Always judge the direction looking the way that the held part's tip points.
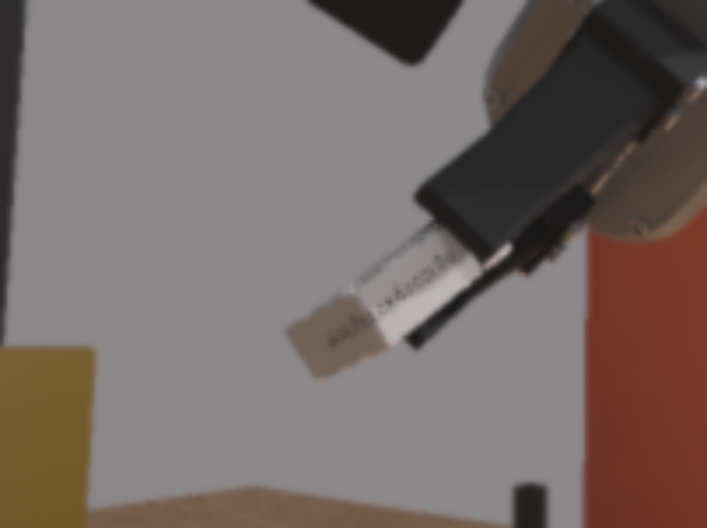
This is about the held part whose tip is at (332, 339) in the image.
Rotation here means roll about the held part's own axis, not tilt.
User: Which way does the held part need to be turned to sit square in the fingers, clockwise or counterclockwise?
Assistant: clockwise
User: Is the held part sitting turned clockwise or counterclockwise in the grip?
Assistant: counterclockwise
